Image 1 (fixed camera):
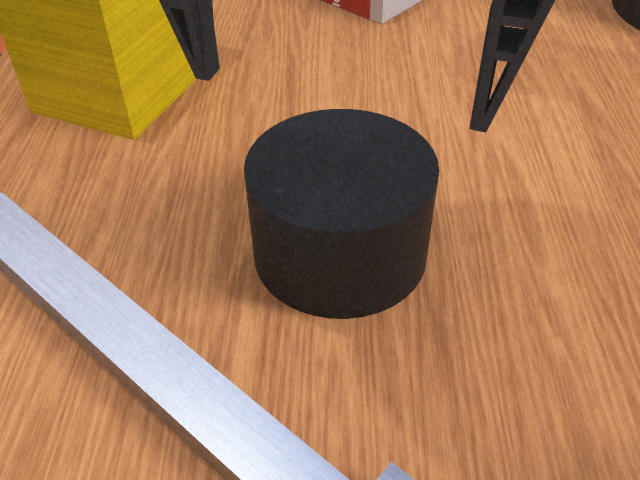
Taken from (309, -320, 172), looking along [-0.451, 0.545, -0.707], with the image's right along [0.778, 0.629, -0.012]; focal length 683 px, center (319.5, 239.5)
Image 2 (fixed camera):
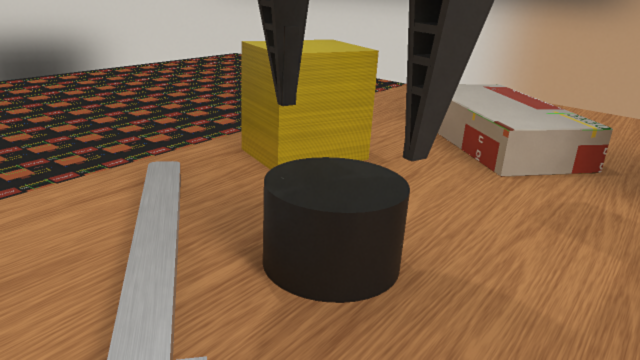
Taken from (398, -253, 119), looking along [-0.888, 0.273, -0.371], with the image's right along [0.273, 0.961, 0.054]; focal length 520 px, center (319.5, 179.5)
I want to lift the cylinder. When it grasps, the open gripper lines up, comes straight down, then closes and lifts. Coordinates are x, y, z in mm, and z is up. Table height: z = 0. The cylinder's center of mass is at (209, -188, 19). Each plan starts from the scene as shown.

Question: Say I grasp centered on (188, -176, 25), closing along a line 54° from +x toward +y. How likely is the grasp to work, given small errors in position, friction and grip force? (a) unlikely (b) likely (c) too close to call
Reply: a

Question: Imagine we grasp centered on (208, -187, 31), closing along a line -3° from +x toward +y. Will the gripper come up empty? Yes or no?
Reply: No

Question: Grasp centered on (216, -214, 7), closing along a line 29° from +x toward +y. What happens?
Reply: It slips out as the fingers close.

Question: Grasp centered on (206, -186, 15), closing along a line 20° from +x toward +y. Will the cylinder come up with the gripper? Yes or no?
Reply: Yes

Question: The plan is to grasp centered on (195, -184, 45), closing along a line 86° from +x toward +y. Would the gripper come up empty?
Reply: Yes

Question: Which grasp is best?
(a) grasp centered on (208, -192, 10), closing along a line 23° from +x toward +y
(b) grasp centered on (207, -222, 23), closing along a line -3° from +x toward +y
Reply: (a)

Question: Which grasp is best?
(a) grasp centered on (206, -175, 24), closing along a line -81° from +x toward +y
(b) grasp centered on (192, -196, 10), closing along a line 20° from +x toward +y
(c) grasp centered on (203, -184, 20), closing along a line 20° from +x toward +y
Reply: (c)

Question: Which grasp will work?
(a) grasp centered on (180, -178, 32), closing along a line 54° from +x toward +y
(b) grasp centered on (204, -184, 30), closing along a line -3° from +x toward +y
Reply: (b)
